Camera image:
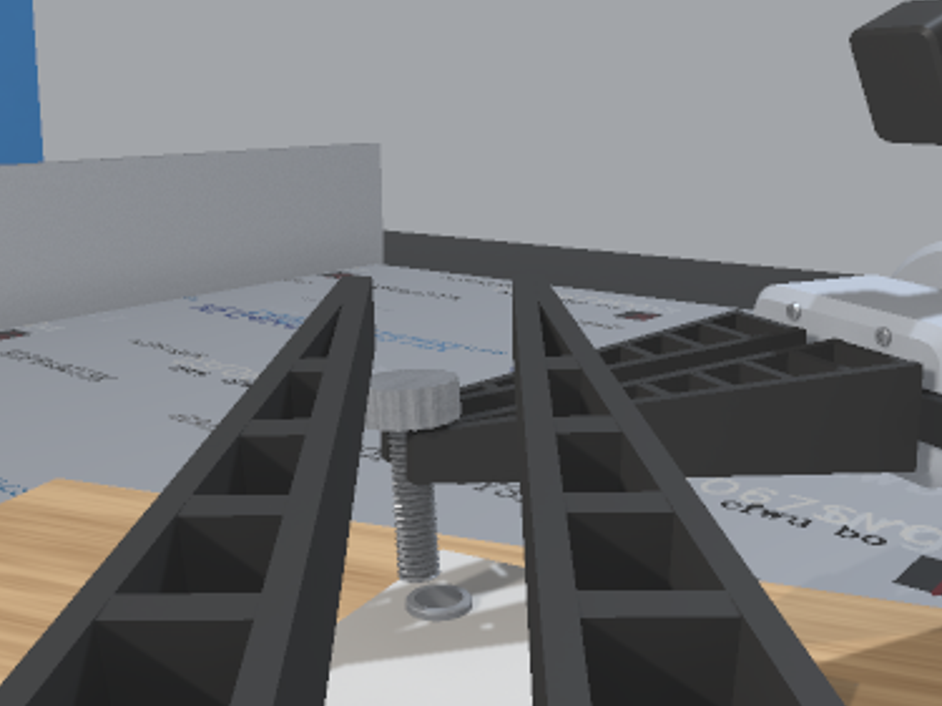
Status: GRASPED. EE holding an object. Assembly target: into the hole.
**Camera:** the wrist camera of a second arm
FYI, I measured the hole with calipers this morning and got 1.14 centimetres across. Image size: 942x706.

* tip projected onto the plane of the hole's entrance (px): (419, 602)
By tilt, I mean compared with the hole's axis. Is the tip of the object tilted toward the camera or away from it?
toward
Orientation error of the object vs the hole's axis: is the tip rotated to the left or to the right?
right
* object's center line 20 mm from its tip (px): (413, 491)
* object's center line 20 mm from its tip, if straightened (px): (417, 492)
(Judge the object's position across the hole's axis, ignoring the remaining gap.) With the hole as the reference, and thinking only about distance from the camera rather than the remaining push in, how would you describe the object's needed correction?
Further from the camera
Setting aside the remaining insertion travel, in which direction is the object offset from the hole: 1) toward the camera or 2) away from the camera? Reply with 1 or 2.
1
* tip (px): (419, 575)
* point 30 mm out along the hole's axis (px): (436, 474)
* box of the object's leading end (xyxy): [398, 567, 439, 583]
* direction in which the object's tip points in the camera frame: [0.06, 0.99, 0.10]
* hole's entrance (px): (438, 597)
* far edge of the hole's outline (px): (438, 586)
